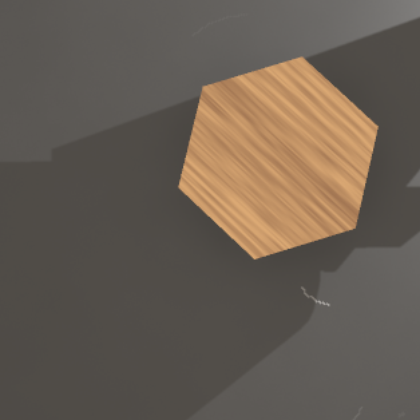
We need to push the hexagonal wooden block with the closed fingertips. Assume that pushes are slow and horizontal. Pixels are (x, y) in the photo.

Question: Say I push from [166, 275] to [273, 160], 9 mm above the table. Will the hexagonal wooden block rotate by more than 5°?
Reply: No
